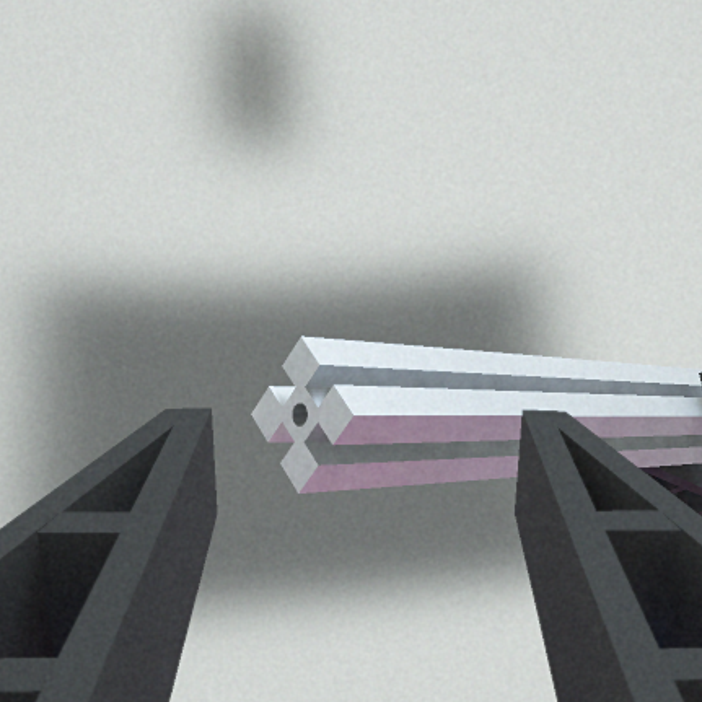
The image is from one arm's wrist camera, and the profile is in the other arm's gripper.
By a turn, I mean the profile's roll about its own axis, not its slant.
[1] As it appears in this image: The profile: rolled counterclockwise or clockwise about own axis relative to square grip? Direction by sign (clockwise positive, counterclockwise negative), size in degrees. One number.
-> -24
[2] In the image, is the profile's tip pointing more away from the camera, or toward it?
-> toward
